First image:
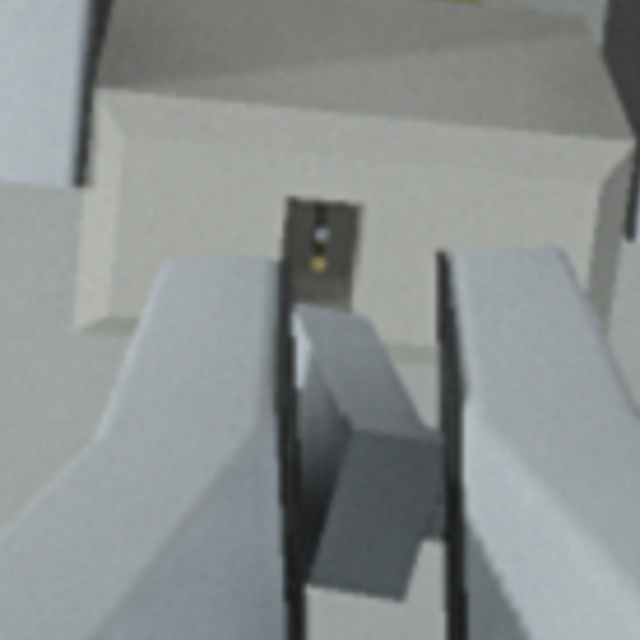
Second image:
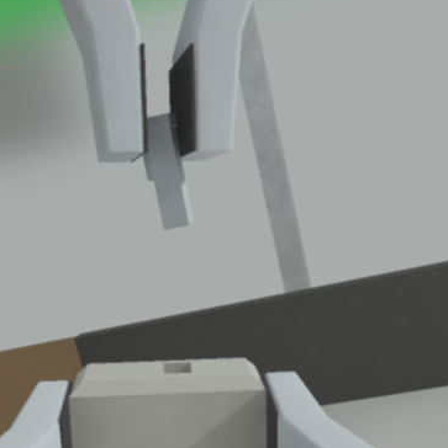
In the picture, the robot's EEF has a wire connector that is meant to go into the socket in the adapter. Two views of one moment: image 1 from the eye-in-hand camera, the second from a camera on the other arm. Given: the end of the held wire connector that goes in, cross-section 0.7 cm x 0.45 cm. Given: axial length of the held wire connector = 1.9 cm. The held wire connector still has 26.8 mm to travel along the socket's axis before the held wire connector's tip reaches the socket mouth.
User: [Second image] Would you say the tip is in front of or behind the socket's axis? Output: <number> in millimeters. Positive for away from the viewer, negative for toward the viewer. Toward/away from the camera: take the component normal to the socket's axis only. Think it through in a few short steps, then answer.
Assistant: The second image: tip at (179, 225), socket at (177, 367)
The first image: tip at (312, 366), socket at (320, 257)
Let g be the gap along the axis, d the offset away from the second image's camera, and s the offset to the right in the second image
s ≈ 1.2 mm
In the second image it looks 25.1 mm out along the axis: 0.97 g + 0.26 d = 25.1
In the first image it looks 5.9 mm out along the axis: 0.34 g + 0.93 d - 0.15 s = 5.9
Solving: g = 26.7 mm, d = -3.2 mm
So: -3.2
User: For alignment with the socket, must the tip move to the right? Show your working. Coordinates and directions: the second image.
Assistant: Tip at (179, 225), socket at (177, 367)
Gap along the axis ≈ 26.8 mm
Pushed straight in, it lands at (183, 372)
Its miss has a component of 6.5 px to the right
Scale that way ≈ 5.36 px/mm
Offset = 6.5 / 5.36 = 1.2 mm
So: No
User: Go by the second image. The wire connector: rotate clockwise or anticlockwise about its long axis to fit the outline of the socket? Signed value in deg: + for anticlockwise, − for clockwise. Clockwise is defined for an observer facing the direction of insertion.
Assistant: 9
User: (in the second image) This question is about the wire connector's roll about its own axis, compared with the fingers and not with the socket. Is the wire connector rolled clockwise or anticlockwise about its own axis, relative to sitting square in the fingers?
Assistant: Clockwise
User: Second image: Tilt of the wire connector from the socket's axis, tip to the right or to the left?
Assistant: Right
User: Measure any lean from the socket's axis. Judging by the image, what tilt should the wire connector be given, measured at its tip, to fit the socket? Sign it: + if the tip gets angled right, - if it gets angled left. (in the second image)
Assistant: -9°
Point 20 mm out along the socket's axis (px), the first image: (325, 375)
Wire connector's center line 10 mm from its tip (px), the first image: (345, 441)
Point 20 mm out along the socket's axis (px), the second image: (173, 262)
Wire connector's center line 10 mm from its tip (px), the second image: (167, 168)
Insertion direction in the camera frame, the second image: [0.03, 0.97, 0.23]
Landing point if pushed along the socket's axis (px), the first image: (307, 208)
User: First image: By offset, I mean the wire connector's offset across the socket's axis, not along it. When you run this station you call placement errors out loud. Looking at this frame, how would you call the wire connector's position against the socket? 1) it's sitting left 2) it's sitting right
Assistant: 1
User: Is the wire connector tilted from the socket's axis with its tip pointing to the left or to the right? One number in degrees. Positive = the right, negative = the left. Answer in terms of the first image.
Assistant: -9
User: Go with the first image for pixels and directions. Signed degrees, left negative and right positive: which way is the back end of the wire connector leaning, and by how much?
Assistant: +9°
